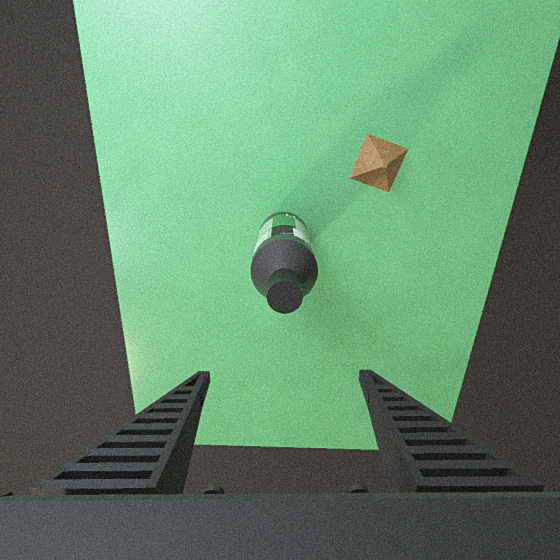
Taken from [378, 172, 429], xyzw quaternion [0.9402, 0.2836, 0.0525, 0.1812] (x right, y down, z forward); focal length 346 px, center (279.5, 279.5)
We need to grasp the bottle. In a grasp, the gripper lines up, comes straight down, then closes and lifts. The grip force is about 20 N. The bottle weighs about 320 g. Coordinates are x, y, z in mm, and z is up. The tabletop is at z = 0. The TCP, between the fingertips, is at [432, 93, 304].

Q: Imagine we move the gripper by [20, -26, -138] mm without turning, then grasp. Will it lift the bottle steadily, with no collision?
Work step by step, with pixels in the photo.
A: Open fingertips: [246, 304] and [324, 303]
Their height above the table: 166 mm
Way in: clear.
The fingers overlap it by 21 mm from their tips.
They only catch its edge, so the first finger pushes it aside.
Answer: No.

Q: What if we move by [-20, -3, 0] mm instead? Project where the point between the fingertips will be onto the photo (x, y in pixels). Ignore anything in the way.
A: [241, 358]

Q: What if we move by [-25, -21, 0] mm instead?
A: [209, 382]

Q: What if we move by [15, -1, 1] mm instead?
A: [310, 393]

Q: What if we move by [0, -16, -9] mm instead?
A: [266, 386]

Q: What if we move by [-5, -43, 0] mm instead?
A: [225, 432]

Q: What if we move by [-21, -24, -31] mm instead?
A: [225, 351]

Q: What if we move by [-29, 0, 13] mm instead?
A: [221, 360]
